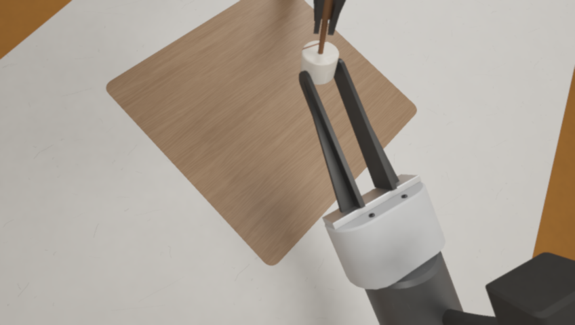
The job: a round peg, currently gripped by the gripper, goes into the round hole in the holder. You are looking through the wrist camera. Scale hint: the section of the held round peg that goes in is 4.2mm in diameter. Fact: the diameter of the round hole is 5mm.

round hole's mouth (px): [319, 52]
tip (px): [320, 53]
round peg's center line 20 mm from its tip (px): [324, 27]
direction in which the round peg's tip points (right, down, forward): [0.00, 0.45, 0.90]
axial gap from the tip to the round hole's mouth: 3 mm
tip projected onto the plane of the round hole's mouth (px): [319, 55]

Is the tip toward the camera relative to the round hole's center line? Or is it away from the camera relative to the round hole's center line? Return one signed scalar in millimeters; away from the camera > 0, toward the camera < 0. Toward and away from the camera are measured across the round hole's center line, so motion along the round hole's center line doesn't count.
-4

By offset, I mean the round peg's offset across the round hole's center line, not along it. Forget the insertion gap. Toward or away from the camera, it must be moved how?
Away from the camera

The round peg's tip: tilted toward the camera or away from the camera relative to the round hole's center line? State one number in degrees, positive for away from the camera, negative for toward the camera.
1.1

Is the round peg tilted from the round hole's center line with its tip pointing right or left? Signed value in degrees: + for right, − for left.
1.1
